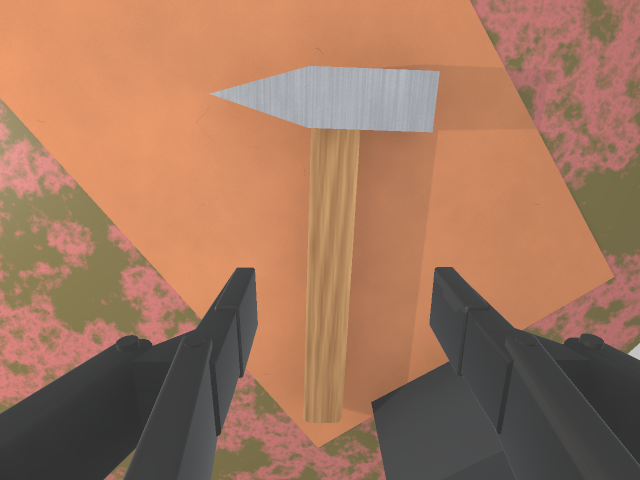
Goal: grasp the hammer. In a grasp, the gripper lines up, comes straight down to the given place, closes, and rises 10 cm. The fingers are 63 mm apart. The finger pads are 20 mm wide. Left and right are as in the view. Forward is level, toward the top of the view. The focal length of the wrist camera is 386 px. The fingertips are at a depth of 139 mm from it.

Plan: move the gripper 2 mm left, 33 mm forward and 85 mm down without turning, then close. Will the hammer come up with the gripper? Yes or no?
Yes

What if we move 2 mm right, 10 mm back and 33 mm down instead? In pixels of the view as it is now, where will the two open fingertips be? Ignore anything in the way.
(273, 285) and (413, 285)

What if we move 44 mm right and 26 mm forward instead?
(381, 227) and (565, 226)
